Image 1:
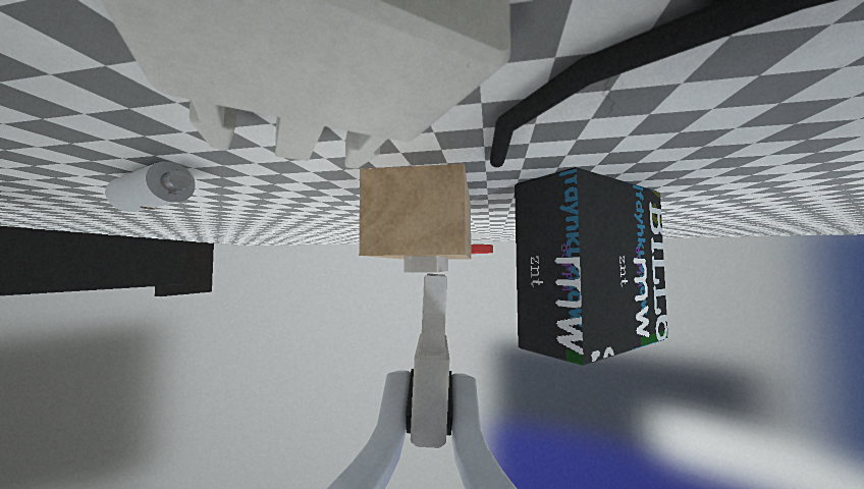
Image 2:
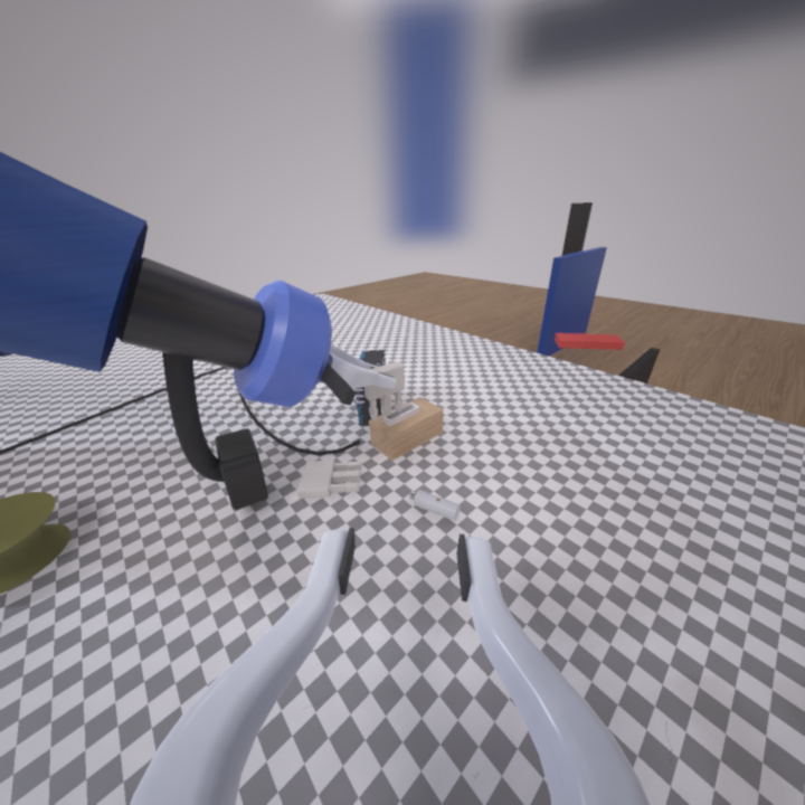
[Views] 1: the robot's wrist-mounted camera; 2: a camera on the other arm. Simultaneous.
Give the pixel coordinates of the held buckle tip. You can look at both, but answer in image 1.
(435,274)

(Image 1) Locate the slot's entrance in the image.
(429,271)

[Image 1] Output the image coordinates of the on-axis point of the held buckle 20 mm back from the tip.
(432,338)

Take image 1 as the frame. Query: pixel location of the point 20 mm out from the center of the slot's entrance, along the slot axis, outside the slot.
(429,328)

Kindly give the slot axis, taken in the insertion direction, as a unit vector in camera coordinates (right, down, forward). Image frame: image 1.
[0.00, -1.00, 0.07]

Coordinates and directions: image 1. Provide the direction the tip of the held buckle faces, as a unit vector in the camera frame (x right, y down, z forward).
[0.05, -1.00, 0.07]

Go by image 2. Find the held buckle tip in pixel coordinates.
(386,414)

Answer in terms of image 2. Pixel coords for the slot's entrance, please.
(401,411)

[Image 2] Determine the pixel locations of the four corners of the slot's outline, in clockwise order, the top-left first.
(384,416), (411,403), (416,406), (389,419)

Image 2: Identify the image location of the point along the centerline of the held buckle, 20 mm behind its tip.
(385,394)

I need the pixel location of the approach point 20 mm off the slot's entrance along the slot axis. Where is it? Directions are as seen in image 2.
(400,391)

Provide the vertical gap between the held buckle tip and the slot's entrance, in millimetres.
1

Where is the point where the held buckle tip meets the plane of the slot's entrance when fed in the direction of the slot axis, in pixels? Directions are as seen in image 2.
(386,414)

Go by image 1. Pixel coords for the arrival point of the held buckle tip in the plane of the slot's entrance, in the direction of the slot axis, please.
(435,272)

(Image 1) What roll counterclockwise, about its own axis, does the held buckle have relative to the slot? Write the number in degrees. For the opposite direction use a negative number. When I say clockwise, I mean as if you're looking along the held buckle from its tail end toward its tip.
-8

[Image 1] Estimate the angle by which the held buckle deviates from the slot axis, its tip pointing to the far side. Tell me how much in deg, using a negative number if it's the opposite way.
0

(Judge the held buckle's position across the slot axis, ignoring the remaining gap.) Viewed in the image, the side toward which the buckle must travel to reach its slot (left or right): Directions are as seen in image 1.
Left

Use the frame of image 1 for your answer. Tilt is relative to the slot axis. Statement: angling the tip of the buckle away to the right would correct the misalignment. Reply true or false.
false

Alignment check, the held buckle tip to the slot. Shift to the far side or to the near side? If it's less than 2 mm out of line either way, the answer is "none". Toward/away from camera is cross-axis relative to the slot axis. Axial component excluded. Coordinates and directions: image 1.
Far side

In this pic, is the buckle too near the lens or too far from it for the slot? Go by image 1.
Too near

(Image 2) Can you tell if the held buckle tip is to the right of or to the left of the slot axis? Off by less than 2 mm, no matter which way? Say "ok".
Left

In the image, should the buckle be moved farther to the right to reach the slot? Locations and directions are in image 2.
Yes
